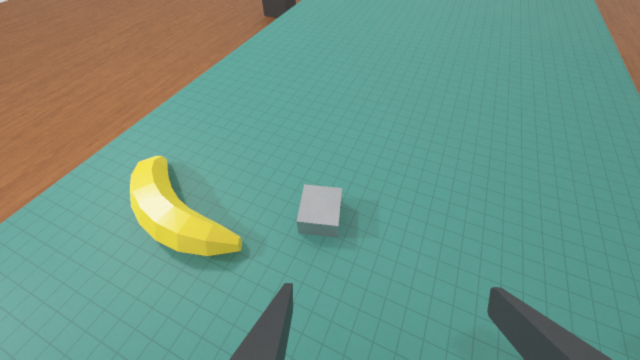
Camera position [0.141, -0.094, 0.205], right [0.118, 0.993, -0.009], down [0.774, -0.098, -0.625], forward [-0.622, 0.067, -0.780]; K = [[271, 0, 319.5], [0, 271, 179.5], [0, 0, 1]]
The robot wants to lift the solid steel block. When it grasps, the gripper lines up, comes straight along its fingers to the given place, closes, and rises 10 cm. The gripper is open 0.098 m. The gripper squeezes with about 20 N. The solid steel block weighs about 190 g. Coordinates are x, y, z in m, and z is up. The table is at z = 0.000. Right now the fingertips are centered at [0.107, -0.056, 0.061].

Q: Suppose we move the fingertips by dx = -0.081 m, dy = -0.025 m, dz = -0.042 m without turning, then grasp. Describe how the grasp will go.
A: It's held firmly, and lifts cleanly.

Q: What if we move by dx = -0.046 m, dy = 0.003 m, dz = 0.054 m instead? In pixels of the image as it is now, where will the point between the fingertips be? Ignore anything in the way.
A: [391, 157]

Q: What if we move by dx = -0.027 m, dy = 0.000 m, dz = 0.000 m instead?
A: [376, 247]

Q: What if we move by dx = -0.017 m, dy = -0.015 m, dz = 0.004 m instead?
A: [356, 266]

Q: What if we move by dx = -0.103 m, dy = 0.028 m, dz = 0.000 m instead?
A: [388, 149]
